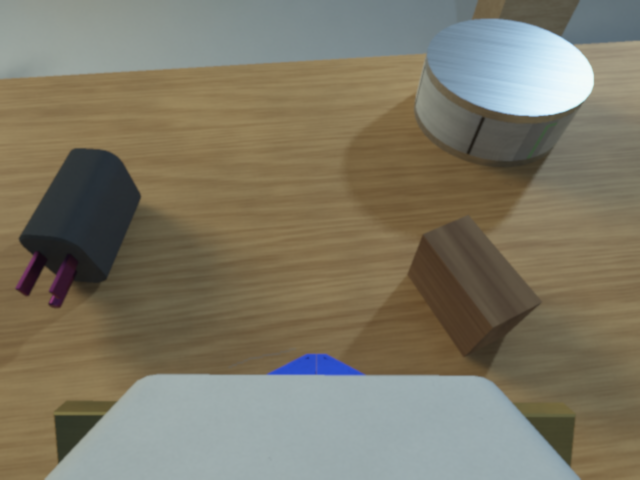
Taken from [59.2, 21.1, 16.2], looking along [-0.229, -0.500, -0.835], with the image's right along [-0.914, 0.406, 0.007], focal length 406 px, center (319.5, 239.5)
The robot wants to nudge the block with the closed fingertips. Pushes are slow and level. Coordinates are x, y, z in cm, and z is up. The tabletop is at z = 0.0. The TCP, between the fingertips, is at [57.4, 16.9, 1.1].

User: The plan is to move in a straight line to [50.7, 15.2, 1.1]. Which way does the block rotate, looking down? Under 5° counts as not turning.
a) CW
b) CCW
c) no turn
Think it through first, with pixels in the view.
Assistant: The push goes from [316, 361] to [443, 261].
In the view, it goes mostly right.
The center of mass is at [465, 286]. Projected to the push's height, it's at [462, 291].
The push's line passes above the center of mass.
Pushing right, above the center of mass, turns it clockwise.
Answer: a

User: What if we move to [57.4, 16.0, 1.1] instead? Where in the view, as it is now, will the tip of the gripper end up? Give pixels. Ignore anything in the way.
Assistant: [306, 339]
